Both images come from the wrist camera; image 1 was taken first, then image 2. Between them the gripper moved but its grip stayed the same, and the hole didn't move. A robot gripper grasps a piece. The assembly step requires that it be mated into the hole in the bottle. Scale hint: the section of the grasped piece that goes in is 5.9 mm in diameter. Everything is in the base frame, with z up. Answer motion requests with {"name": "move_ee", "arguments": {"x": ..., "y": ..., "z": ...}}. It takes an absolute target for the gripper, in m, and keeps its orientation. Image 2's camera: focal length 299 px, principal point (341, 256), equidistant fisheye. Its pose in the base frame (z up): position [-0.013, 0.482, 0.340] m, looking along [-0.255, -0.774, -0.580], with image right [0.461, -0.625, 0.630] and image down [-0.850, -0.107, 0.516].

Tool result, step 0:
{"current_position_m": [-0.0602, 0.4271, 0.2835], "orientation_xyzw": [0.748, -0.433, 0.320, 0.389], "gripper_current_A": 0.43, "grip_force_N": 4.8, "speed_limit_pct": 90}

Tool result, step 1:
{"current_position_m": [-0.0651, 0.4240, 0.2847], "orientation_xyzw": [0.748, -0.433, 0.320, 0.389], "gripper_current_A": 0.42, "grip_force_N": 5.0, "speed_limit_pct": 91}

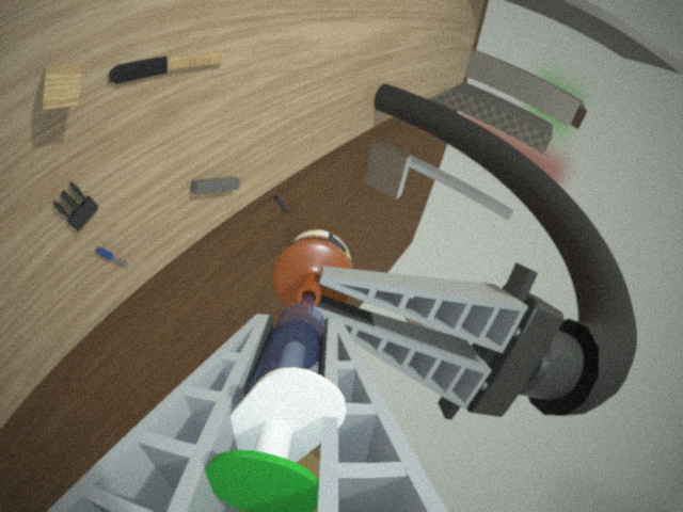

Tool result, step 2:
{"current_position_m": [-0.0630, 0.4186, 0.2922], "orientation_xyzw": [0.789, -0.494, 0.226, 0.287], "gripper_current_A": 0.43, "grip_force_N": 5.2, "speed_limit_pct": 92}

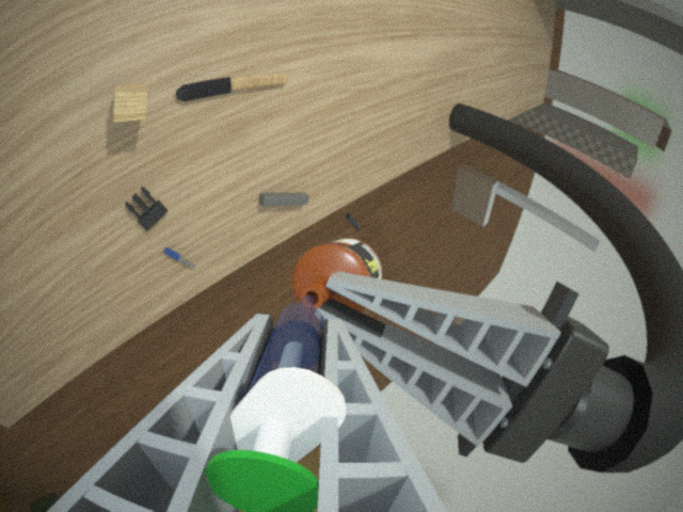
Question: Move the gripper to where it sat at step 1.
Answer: {"name": "move_ee", "arguments": {"x": -0.0651, "y": 0.4240, "z": 0.2847}}
